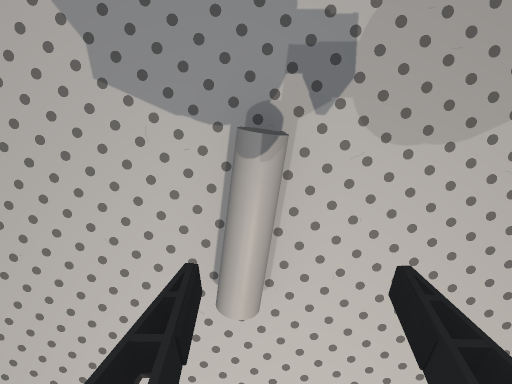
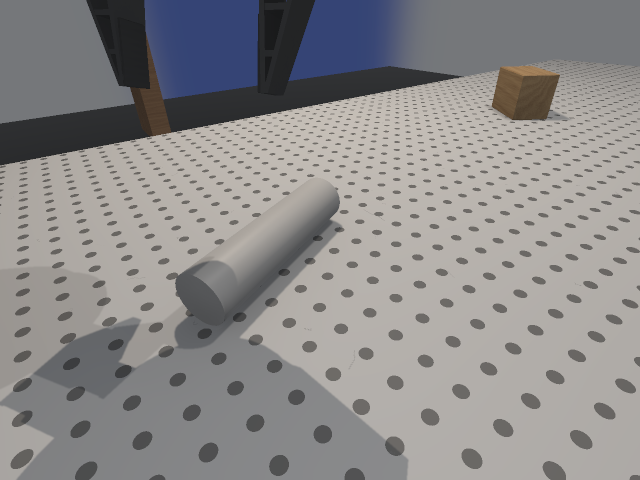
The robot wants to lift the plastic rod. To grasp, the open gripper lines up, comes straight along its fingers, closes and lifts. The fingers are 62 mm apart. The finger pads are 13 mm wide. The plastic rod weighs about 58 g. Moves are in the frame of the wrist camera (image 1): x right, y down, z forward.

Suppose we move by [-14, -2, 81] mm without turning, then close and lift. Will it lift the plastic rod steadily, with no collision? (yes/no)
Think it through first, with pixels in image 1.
Open fingertips: [201, 236] and [307, 237]
Their height above the table: 12 mm
Way in: clear.
The fingers overlap it by 17 mm from their tips.
Width at the pads: 28 mm
Once gripped, the pads press on it about 5° from head-on.
Weight: about 58 g
Center of mass: [249, 225]
The pads can hold that.
Answer: yes

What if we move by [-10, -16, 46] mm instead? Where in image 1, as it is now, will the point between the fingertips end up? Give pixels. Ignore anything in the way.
[261, 218]
